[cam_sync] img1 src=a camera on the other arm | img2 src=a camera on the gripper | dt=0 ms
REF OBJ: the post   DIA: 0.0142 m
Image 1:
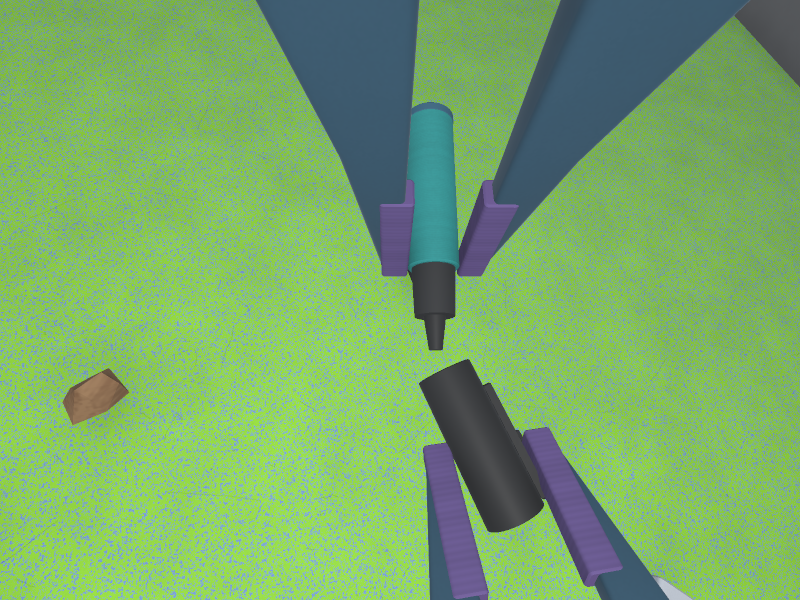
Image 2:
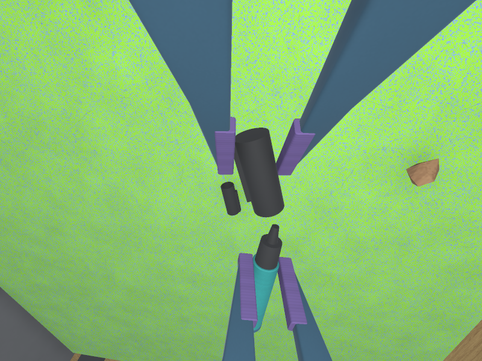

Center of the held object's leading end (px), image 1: [443, 371]
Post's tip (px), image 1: [435, 349]
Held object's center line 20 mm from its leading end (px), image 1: [472, 429]
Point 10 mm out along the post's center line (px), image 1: [436, 382]
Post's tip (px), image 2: [275, 226]
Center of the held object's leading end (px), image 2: [268, 207]
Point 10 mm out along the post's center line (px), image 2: [279, 211]
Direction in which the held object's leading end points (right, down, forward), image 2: [0.25, 0.84, 0.49]
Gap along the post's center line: 6.0 mm
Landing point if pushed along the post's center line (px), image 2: [266, 215]
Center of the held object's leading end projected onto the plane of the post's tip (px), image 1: [443, 353]

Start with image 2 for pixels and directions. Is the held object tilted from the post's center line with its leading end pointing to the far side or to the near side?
Far side

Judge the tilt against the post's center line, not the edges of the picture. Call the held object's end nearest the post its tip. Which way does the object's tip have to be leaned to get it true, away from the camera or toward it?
Toward

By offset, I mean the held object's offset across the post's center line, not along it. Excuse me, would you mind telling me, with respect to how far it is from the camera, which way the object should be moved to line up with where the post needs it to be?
Nearer the camera

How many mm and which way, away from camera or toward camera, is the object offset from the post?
8.7 mm away from the camera.

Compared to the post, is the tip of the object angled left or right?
Right.

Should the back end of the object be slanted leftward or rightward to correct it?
It should be slanted rightward.

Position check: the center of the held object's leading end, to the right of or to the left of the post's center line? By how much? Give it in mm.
6.5 mm left

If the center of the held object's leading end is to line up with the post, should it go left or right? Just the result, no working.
Right

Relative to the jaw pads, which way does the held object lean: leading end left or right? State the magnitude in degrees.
17° right

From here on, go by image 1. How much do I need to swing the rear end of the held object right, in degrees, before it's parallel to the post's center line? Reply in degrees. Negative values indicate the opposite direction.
-25

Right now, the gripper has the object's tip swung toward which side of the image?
Left
